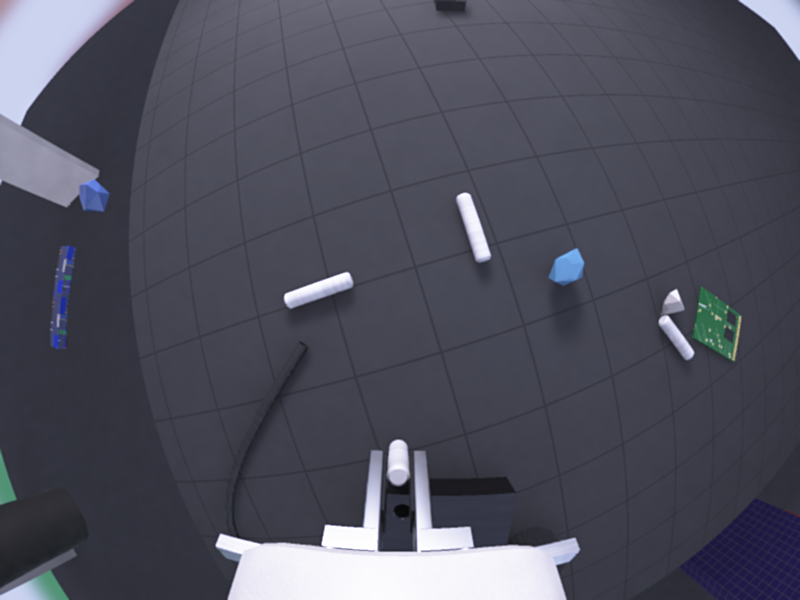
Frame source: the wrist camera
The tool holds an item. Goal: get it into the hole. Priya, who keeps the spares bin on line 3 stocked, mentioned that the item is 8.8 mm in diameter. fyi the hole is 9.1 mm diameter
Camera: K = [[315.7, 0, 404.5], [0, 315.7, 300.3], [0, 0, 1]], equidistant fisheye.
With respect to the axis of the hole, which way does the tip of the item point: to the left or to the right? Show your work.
Tip at (398, 447)
30 mm back along its center line: (398, 467)
If it were straight, that would be at (393, 472)
The difference has a component of 4.1 px to the right
At about 2.49 px/mm, that's 4.1 / 2.49 = 1.6 mm
Its rear end leans asin(1.6 / 30) = 3° that way, so its tip points to the left
Final answer: Left
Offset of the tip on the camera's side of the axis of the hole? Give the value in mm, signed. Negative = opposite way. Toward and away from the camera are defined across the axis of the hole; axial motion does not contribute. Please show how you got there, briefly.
Tip at (398, 447), hole at (402, 511)
Gap along the axis ≈ 0.5 mm
Pushed straight in, it lands at (398, 447)
Its miss has a component of 63.4 px nearer to the camera
Scale that way ≈ 1.66 px/mm
Offset = 63.4 / 1.66 = 38.2 mm
Final answer: +38.2
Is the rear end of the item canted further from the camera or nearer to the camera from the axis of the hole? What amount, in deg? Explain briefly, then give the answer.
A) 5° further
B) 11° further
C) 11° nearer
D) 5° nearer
If it were straight, the item would be seen about 21° from end-on
It's seen about 16° from end-on
Its rear end leans 21 - 16 = 5° nearer to the camera, so its tip points further from the camera
Final answer: D
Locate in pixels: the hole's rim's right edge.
(411, 512)
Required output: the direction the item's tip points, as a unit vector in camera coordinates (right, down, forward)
[-0.02, 0.18, 0.98]
